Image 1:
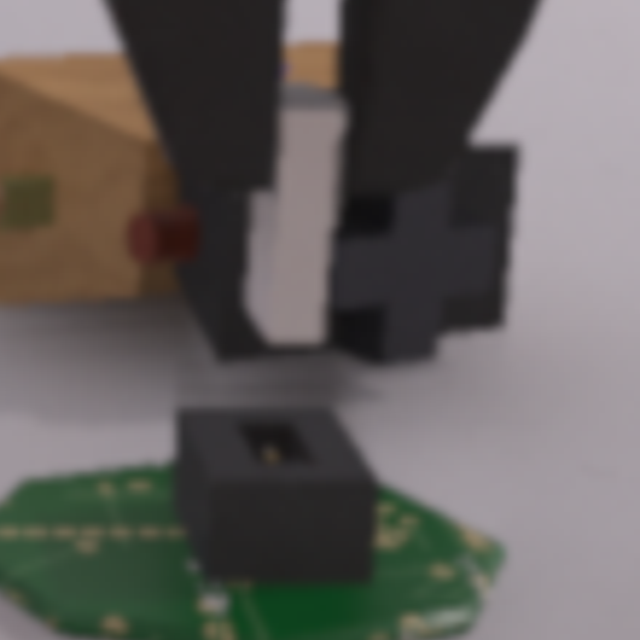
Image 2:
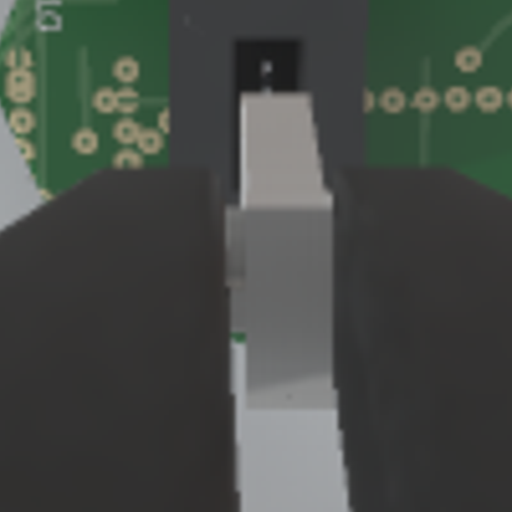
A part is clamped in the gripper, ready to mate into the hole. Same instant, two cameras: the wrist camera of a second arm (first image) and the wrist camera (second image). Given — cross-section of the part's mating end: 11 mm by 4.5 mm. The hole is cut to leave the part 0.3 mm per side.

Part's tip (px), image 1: [283, 326]
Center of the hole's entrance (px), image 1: [275, 442]
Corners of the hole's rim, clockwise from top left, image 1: [234, 422], [293, 423], [317, 464], [256, 463]
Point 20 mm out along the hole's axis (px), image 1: [290, 214]
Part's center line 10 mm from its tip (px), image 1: [291, 211]
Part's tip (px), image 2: [274, 171]
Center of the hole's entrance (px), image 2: [268, 115]
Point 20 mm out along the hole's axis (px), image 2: [281, 234]
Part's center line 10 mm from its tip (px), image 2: [281, 235]
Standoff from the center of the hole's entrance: 10.3 mm
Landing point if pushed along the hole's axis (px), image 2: [268, 115]
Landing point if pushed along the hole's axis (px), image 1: [275, 442]
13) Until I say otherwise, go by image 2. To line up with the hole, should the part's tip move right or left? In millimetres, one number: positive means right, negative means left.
0.0
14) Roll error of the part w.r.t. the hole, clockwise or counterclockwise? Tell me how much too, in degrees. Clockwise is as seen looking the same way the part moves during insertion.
0 deg
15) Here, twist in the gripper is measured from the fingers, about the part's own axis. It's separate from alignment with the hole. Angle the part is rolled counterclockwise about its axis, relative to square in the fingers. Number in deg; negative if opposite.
0
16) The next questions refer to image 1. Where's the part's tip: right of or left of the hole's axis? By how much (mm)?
0.0 mm
